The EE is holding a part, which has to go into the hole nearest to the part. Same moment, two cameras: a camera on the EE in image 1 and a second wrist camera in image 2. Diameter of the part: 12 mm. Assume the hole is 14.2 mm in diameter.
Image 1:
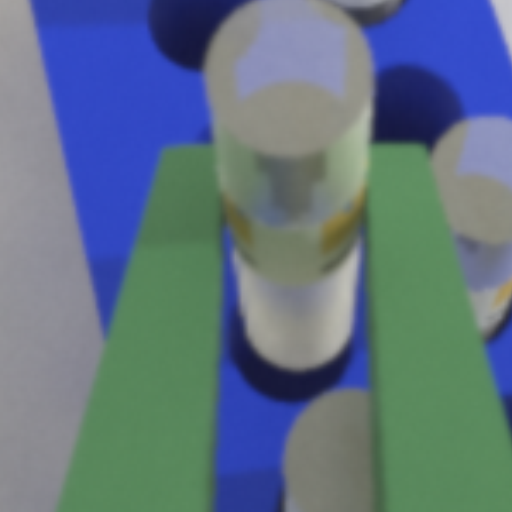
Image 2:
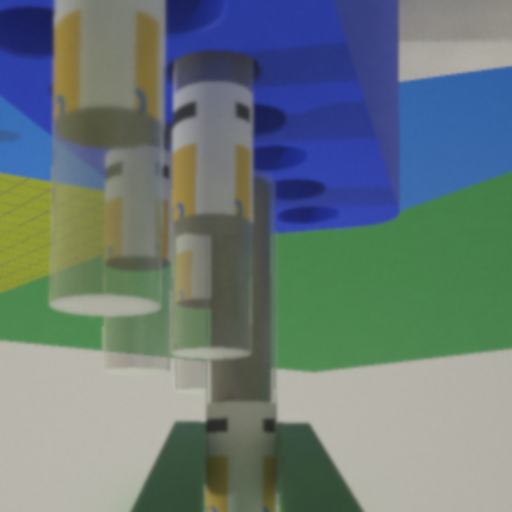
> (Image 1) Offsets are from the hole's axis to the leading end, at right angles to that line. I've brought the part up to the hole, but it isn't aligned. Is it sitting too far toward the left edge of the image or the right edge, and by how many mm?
The right edge, 0.8 mm

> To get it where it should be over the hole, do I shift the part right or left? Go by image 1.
left
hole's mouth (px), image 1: [291, 335]
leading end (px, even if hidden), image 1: [298, 312]
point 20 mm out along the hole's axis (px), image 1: [291, 295]
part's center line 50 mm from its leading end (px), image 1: [293, 183]
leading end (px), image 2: [240, 179]
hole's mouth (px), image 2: [245, 121]
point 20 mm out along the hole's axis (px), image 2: [244, 235]
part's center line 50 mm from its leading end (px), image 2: [241, 468]
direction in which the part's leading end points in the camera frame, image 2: [0.00, -1.00, 0.06]
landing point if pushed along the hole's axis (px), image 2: [241, 122]
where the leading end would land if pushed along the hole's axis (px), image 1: [298, 331]

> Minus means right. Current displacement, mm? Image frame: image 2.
0.8 mm

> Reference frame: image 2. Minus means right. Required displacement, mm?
-0.8 mm
